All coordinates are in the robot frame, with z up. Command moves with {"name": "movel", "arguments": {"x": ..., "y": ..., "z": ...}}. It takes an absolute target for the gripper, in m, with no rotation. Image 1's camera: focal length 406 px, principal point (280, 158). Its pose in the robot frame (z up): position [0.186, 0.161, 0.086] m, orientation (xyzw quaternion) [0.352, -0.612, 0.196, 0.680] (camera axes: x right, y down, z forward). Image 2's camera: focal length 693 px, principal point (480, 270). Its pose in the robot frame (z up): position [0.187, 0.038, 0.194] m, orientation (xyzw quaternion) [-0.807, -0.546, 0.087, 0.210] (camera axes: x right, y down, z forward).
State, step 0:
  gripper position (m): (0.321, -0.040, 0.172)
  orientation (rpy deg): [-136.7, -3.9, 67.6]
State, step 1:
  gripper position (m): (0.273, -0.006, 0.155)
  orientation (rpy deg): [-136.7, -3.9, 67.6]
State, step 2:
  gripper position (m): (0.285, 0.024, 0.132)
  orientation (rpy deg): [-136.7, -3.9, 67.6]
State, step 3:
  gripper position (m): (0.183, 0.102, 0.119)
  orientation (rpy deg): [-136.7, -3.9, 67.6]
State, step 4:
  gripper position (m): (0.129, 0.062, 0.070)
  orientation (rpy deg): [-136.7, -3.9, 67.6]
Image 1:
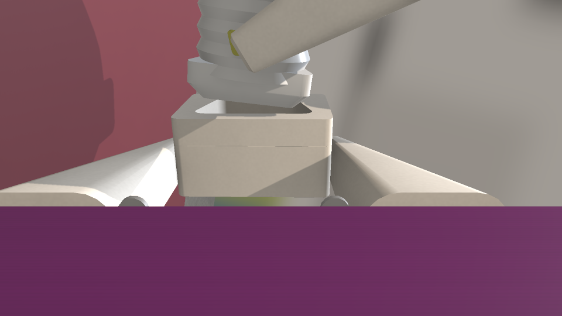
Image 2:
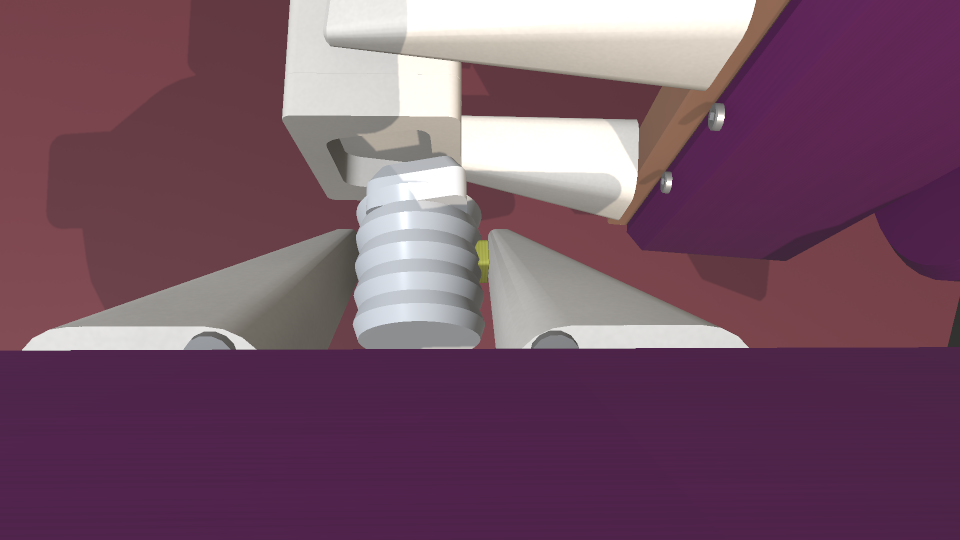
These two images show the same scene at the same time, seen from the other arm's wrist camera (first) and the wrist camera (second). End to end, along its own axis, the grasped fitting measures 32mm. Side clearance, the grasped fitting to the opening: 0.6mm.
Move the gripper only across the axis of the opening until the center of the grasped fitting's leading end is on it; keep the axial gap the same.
{"name": "movel", "arguments": {"x": 0.126, "y": 0.055, "z": 0.070}}
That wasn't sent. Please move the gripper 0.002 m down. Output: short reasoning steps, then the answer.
Now at (0.129, 0.062, 0.070)
Move by (0.000, 0.000, -0.002)
x: 0.129 + 0.000 = 0.129
y: 0.062 + 0.000 = 0.062
z: 0.070 - 0.002 = 0.068
Answer: {"name": "movel", "arguments": {"x": 0.129, "y": 0.062, "z": 0.068}}
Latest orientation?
[-136.7, -3.9, 67.6]
